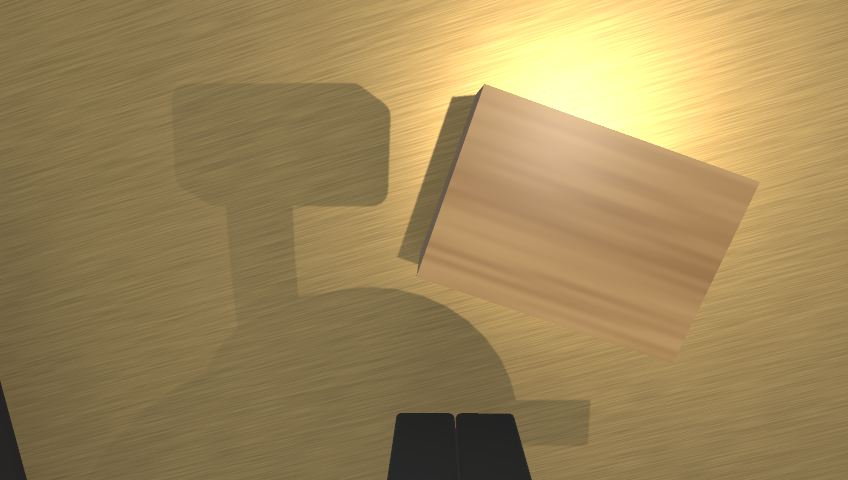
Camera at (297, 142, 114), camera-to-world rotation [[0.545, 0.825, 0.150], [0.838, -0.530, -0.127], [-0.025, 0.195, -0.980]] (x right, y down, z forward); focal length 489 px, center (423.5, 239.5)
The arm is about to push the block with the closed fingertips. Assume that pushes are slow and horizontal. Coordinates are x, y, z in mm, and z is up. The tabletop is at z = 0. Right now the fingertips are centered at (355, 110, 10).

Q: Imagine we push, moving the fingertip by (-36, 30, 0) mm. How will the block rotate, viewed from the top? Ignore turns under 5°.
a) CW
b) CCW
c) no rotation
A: a

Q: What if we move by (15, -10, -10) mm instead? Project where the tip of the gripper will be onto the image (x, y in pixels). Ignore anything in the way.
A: (453, 468)

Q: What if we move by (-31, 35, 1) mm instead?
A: (515, 241)

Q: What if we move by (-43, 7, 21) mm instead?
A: (365, 292)

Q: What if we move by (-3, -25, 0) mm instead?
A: (358, 470)
